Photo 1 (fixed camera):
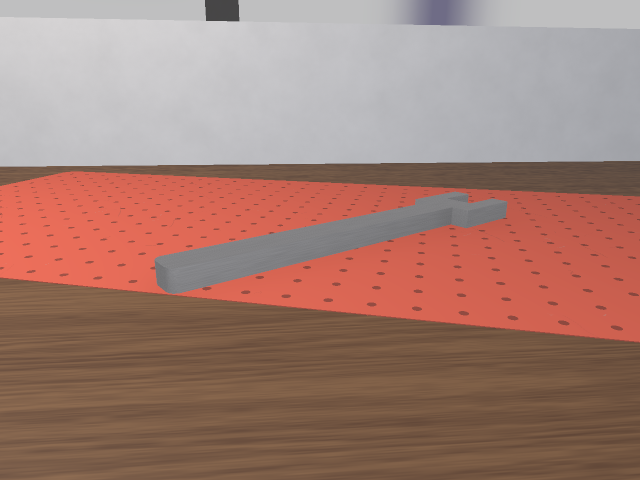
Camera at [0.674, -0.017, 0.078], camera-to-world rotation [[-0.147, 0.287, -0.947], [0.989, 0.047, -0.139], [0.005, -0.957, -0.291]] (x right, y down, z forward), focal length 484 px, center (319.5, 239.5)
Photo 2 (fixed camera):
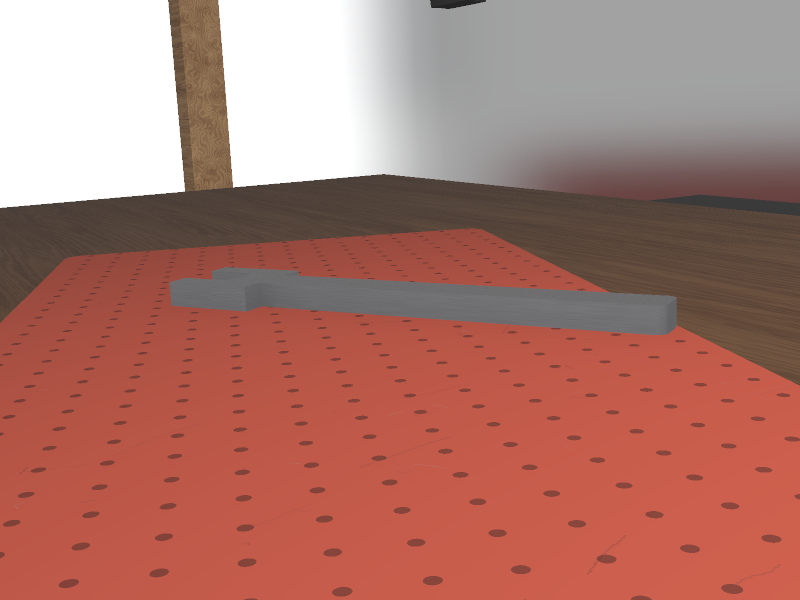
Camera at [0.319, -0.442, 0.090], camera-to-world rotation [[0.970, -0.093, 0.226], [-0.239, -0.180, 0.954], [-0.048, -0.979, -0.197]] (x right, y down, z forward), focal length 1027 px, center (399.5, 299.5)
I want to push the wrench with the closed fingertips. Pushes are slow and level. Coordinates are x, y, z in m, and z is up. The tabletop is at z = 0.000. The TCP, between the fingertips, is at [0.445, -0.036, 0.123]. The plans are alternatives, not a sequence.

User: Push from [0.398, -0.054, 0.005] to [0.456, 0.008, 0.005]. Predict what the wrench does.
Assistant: It slides, and turns counterclockwise by about 30° (seen from above).

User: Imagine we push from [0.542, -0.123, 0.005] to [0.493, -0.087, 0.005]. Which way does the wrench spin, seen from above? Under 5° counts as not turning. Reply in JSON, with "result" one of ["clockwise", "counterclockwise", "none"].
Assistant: {"result": "none"}

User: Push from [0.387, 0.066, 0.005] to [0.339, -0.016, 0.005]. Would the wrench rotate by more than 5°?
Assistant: Yes

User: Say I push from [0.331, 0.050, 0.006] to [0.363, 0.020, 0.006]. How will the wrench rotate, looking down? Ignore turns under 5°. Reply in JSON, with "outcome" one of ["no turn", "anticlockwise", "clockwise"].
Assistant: {"outcome": "no turn"}

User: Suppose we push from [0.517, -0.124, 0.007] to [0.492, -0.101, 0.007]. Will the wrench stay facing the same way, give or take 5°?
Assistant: Yes.
